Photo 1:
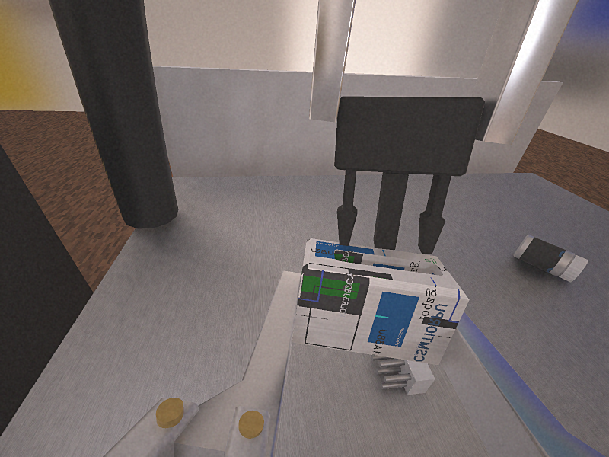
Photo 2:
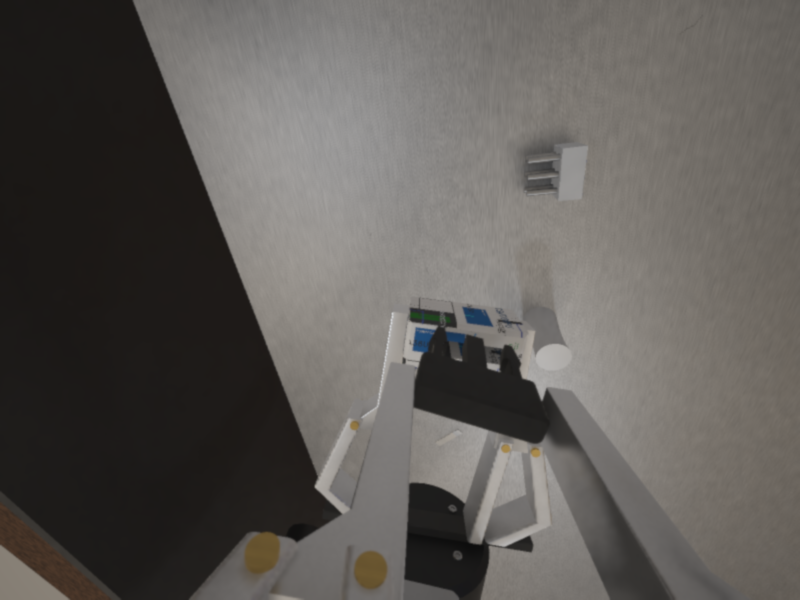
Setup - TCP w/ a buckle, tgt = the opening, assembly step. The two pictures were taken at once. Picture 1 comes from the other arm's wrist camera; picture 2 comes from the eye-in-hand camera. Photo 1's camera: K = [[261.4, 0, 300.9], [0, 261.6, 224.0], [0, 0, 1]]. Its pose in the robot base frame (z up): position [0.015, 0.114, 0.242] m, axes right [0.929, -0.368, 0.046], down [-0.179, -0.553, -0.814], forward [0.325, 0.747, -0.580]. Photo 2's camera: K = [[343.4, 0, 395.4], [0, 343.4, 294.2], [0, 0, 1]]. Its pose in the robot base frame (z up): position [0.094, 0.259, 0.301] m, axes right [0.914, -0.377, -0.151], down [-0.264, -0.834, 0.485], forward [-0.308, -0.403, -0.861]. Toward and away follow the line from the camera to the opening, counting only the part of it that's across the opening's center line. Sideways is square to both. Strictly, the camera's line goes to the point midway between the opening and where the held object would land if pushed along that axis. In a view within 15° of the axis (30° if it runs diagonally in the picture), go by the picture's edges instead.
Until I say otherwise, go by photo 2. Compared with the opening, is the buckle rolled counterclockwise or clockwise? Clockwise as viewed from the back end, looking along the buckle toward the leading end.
clockwise

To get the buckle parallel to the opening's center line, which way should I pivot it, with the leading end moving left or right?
left

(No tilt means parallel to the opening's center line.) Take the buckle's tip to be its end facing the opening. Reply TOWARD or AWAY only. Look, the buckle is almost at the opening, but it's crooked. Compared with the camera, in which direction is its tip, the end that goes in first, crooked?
AWAY

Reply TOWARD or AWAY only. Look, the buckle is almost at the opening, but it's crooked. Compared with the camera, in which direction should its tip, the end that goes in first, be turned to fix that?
TOWARD

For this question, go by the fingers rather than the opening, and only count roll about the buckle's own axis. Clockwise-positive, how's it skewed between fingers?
+5°

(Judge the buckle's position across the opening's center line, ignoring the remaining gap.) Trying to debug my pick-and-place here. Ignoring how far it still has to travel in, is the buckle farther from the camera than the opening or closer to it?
Closer

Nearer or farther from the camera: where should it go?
farther
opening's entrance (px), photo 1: (386, 262)
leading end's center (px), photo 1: (383, 245)
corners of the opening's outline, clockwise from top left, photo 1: (334, 249), (435, 263), (444, 276), (334, 260)
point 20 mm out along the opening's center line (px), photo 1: (402, 209)
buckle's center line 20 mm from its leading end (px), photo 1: (392, 193)
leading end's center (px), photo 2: (472, 342)
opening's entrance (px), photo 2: (470, 352)
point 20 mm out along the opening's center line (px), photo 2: (477, 376)
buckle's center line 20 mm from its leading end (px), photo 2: (474, 365)
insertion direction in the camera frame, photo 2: [0.08, -0.31, 0.95]
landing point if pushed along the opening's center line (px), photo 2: (471, 339)
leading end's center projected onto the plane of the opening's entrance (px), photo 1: (381, 253)

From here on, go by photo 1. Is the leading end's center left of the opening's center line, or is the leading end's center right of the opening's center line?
left

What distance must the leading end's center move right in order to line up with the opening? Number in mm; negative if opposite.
2.6
